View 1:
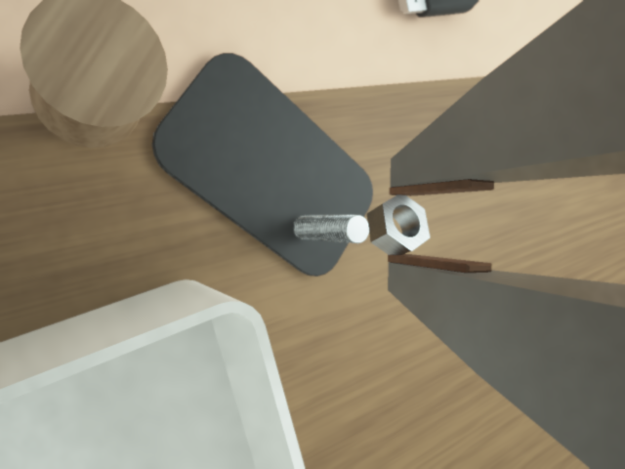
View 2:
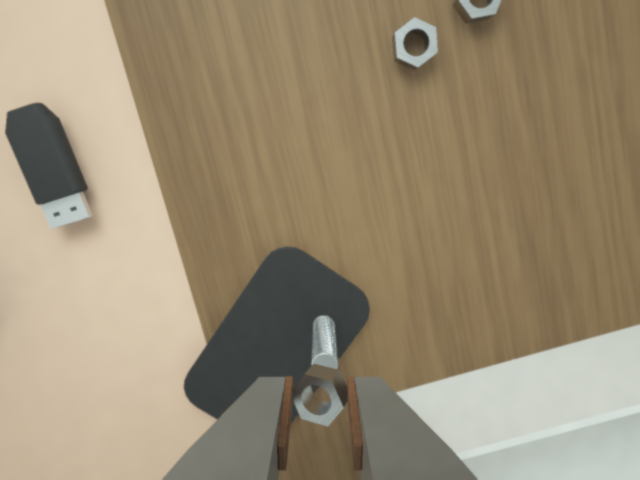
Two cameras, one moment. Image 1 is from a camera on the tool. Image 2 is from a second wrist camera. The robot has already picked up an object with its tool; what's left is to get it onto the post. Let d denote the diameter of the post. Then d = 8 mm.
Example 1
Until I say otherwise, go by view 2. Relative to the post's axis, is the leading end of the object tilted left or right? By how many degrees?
21° right

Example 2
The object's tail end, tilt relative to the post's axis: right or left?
left

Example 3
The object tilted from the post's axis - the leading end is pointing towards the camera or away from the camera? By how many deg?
1° away

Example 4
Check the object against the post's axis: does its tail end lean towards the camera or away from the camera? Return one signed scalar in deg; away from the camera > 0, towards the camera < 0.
-1

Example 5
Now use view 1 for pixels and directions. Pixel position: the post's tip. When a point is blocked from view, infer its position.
(358, 229)

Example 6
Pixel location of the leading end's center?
(388, 230)

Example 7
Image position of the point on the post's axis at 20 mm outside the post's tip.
(407, 231)

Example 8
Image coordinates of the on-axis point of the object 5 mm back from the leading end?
(401, 223)

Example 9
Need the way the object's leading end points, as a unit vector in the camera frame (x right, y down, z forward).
[-0.48, 0.32, 0.82]

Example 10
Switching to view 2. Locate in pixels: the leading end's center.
(325, 387)

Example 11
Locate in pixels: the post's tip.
(324, 365)

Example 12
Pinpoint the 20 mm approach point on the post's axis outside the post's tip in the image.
(325, 401)

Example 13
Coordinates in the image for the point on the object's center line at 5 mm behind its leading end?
(318, 396)

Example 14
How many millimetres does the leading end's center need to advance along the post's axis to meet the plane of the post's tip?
13.1 mm

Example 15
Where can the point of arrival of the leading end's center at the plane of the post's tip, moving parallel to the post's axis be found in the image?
(324, 365)

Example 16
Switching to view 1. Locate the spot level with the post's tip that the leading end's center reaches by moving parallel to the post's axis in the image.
(358, 229)

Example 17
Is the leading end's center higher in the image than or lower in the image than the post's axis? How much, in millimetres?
0.0 mm
